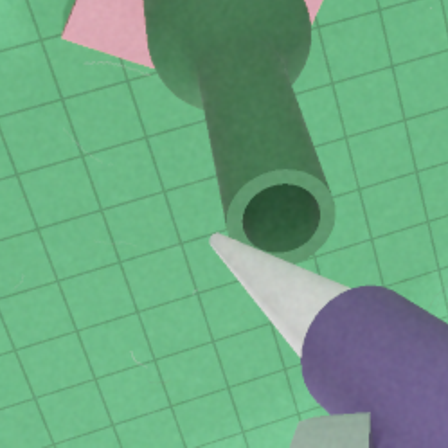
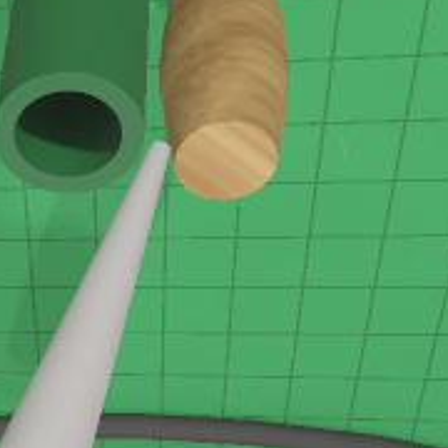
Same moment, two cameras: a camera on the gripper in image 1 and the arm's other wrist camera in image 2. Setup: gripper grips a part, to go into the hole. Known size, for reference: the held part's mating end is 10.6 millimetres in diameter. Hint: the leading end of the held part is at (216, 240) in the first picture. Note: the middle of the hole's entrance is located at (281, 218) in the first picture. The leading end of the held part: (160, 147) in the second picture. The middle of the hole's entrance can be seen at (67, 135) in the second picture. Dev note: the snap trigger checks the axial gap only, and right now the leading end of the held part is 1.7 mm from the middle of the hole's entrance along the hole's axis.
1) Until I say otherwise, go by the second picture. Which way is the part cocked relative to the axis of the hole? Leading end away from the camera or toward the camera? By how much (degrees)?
toward, 14°
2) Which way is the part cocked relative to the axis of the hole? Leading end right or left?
right
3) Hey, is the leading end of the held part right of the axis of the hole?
yes
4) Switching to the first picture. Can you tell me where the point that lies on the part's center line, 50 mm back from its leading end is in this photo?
(355, 345)
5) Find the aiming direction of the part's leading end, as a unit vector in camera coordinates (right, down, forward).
[-0.44, -0.05, 0.89]
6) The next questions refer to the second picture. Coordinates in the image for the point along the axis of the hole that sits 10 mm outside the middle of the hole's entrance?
(61, 196)
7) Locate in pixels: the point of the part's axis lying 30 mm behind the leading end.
(67, 391)
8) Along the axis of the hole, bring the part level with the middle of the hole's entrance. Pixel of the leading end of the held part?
(160, 137)
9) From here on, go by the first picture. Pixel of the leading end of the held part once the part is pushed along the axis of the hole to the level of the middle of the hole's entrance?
(215, 234)
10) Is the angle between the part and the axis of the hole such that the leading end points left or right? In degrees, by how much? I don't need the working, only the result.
left, 15°
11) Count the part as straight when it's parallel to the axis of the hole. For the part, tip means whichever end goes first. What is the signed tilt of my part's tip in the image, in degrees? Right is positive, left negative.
-15°
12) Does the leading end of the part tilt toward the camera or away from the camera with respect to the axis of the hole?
away
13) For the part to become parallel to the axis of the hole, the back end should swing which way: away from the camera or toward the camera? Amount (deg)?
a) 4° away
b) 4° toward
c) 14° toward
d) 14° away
d
